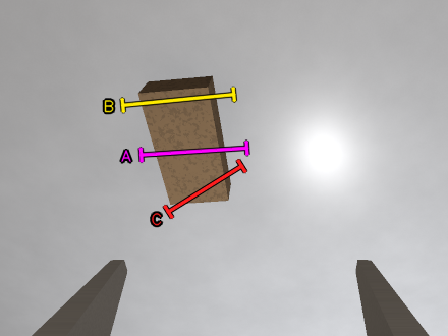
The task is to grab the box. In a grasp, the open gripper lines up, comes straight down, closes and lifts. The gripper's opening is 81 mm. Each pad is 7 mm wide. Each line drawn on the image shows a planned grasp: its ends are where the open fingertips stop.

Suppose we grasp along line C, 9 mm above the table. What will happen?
It slips out as the fingers close.
